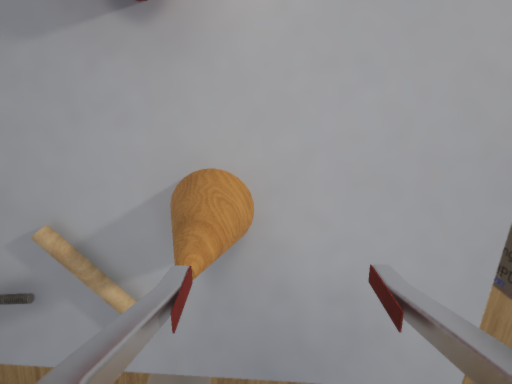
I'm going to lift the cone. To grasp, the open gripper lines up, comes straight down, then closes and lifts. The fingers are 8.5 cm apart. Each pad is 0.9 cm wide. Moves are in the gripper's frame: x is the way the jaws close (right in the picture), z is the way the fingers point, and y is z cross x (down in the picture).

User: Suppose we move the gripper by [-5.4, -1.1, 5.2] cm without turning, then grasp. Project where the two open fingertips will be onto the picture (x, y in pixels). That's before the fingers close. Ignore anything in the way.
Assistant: [122, 216] and [257, 215]

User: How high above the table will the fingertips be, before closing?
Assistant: 9.6 cm

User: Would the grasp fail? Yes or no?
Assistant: Yes
